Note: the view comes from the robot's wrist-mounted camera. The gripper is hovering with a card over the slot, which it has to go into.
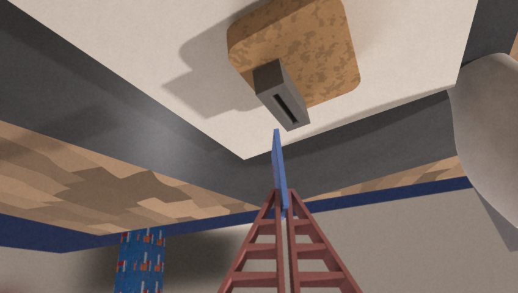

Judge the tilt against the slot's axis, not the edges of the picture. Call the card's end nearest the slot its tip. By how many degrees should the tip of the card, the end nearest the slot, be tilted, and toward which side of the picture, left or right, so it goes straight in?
2° to the left
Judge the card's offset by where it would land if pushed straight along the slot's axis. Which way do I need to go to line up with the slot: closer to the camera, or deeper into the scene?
Closer to the camera.
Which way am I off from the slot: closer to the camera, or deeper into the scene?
Deeper into the scene.
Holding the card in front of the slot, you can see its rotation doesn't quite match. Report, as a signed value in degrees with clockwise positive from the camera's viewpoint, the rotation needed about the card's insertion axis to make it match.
-28 degrees
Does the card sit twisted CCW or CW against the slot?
It sits twisted 28° CW.
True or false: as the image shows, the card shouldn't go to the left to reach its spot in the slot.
True
